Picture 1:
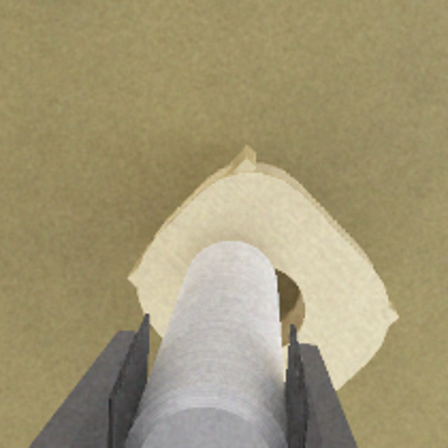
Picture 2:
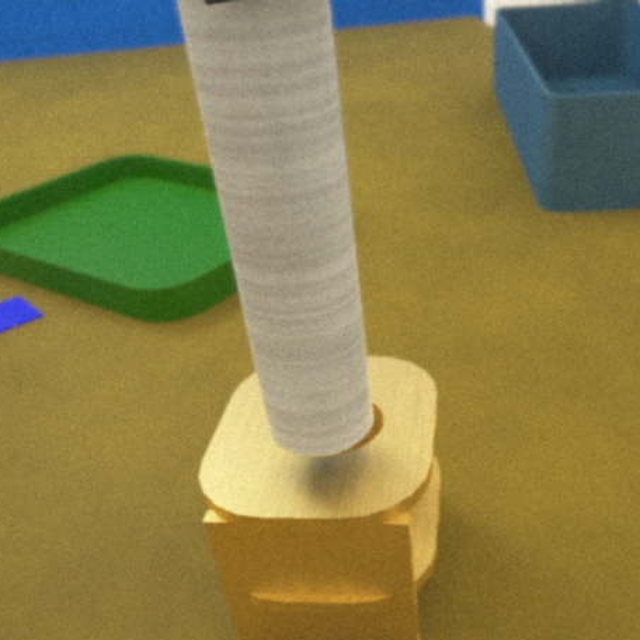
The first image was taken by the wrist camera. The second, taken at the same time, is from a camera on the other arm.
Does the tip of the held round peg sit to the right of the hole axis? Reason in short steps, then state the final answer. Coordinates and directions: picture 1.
Tip at (231, 284), hole at (260, 310)
Gap along the axis ≈ 5.6 mm
Pushed straight in, it lands at (232, 279)
Its miss has a component of 28.6 px to the left
Scale that way ≈ 4.43 px/mm
Offset = 28.6 / 4.43 = 6.5 mm
Final answer: No

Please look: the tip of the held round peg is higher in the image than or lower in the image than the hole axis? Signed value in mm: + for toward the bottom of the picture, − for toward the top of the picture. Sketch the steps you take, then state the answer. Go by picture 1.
Tip at (231, 284), hole at (260, 310)
Gap along the axis ≈ 5.6 mm
Pushed straight in, it lands at (232, 279)
Its miss has a component of 31.2 px toward the top of the picture
Scale that way ≈ 4.33 px/mm
Offset = 31.2 / 4.33 = 7.2 mm
Final answer: -7.2
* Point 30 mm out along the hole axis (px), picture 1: (261, 346)
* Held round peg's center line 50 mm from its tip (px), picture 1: (222, 346)
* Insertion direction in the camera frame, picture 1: [-0.01, -0.30, 0.95]
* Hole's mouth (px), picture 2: (335, 423)
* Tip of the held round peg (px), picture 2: (322, 430)
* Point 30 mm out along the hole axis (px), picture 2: (316, 293)
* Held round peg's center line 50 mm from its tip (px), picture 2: (281, 173)
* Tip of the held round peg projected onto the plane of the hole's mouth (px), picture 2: (326, 452)
